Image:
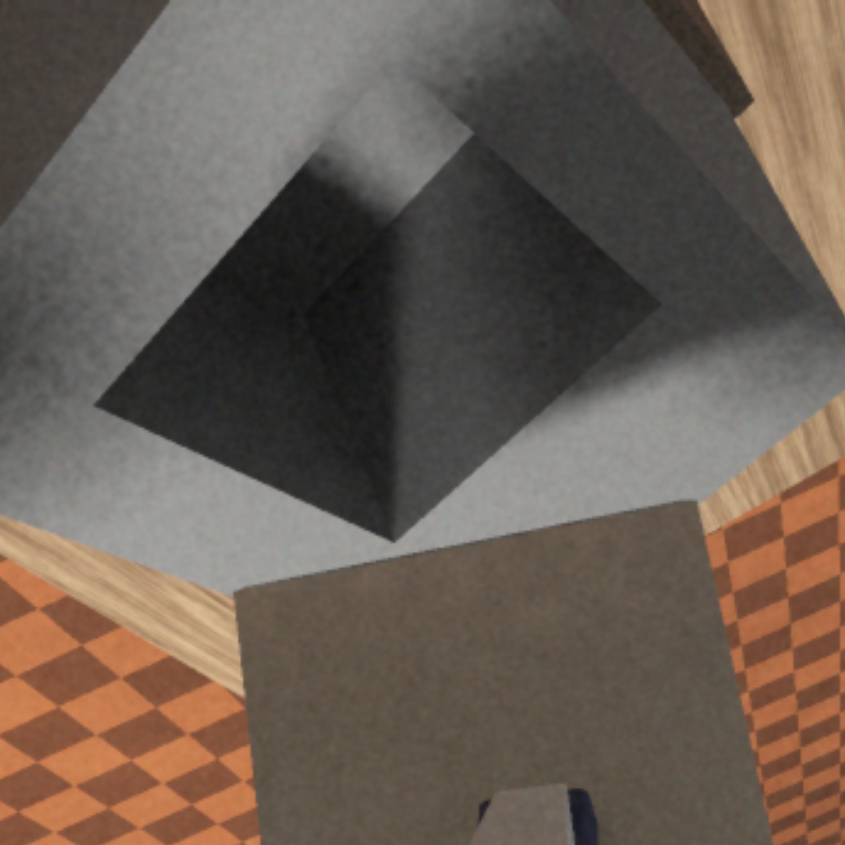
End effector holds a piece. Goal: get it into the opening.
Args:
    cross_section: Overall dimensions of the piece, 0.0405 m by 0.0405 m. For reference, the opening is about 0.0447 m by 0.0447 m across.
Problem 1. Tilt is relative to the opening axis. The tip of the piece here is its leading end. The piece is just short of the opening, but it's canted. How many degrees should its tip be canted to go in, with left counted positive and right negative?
+11.7°

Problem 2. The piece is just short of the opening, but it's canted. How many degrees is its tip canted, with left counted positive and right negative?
-11.7°

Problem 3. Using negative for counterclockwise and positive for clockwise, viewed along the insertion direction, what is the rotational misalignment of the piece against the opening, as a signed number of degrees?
+30.8°

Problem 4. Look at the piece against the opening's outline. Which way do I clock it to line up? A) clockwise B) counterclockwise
B

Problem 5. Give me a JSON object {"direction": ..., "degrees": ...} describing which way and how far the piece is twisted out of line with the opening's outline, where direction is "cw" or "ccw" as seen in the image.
{"direction": "cw", "degrees": 30.8}

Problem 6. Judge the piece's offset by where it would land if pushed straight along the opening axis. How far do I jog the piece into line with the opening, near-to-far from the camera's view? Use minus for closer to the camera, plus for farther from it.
-2.4 mm

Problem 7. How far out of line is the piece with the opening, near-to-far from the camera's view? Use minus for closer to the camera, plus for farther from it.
+2.4 mm

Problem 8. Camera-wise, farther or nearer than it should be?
Farther

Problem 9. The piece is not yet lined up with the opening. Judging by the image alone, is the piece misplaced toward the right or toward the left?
Toward the left

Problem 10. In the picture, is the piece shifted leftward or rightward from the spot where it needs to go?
It's shifted leftward.

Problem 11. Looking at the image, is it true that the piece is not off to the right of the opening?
Yes
